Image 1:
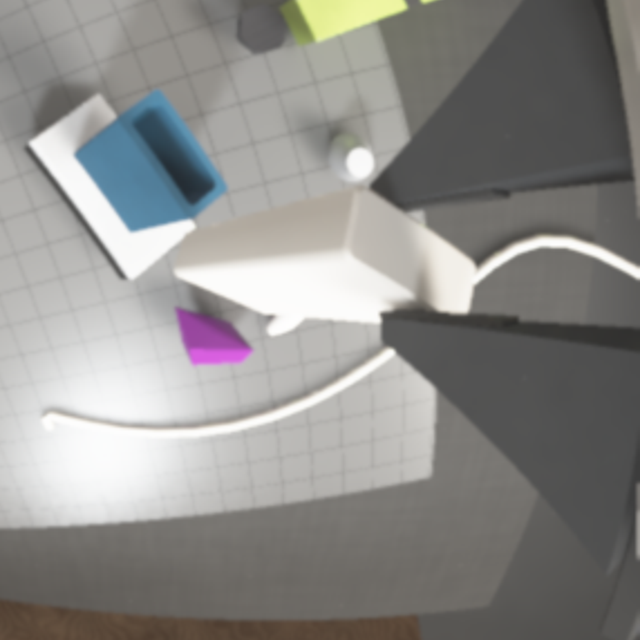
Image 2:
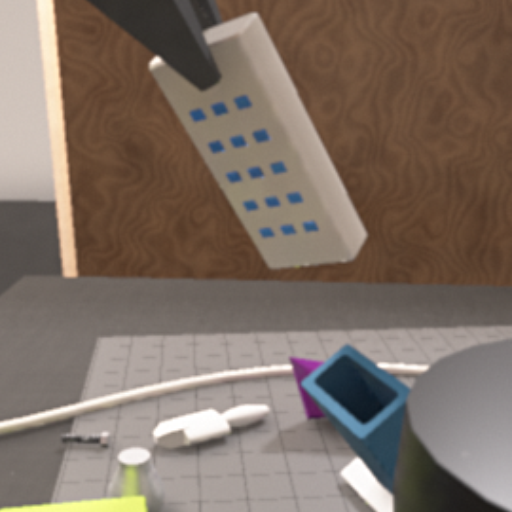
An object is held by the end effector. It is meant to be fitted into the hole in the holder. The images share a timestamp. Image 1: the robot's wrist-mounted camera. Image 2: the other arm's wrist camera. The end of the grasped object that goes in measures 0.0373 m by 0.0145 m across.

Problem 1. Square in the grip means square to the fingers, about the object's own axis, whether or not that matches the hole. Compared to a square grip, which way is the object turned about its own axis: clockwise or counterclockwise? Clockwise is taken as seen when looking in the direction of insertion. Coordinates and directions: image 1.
clockwise
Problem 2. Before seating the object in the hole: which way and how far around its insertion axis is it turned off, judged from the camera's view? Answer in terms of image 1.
counterclockwise 34°
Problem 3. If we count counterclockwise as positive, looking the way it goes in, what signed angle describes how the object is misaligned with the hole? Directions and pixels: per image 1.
34°
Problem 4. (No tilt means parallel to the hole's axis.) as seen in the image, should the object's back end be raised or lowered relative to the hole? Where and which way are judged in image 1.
it should be lowered.
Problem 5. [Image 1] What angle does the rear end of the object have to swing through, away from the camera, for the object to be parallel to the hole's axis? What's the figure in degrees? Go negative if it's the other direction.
5
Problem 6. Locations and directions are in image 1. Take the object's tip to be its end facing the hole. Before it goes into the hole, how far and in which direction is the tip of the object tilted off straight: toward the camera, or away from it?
5° away from the camera
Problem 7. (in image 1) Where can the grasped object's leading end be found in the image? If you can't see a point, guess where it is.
[228, 272]
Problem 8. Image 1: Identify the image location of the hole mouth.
[175, 153]
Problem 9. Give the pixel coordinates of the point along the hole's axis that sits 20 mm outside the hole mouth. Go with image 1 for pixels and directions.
[201, 140]
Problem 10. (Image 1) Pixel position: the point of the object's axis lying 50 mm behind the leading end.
[319, 266]
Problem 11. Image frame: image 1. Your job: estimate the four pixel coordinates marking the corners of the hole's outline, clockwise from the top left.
[128, 120], [157, 99], [218, 185], [191, 208]
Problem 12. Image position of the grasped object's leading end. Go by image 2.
[317, 253]
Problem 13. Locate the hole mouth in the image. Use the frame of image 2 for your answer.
[353, 387]
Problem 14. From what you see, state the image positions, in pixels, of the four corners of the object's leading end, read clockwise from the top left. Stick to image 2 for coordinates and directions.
[285, 246], [366, 236], [353, 260], [271, 268]
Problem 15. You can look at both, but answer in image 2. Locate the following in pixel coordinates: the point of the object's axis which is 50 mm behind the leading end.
[253, 136]
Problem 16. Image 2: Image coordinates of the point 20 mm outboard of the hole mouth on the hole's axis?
[324, 347]
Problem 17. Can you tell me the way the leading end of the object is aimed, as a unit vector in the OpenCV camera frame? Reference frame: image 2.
[0.47, 0.68, 0.56]
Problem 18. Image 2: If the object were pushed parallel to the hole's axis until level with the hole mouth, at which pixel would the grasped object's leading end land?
[354, 308]
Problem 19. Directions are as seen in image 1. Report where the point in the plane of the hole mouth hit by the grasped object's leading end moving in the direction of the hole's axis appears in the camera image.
[187, 274]
